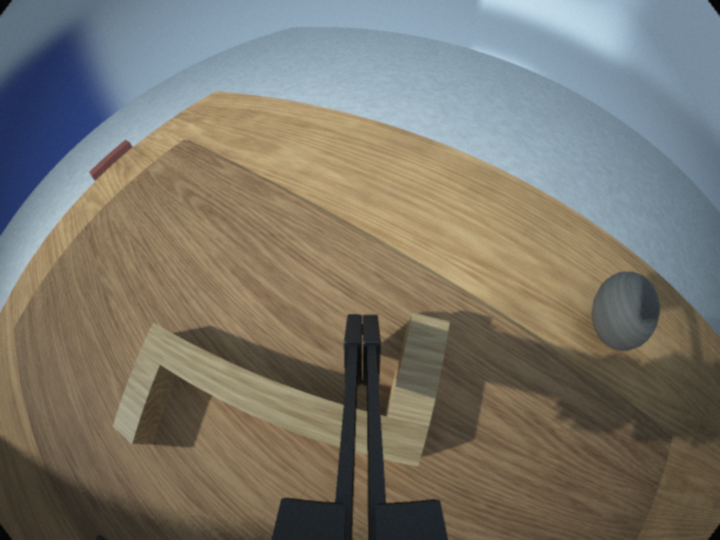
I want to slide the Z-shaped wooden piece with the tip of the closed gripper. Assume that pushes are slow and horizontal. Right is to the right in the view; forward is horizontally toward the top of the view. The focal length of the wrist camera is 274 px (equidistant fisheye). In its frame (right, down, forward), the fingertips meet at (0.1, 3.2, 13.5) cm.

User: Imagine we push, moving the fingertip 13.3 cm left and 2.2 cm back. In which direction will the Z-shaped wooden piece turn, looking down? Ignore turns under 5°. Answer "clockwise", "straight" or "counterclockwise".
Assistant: counterclockwise

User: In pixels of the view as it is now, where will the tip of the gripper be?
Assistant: (143, 354)

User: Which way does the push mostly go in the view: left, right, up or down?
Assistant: left

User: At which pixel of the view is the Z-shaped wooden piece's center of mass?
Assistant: (261, 396)
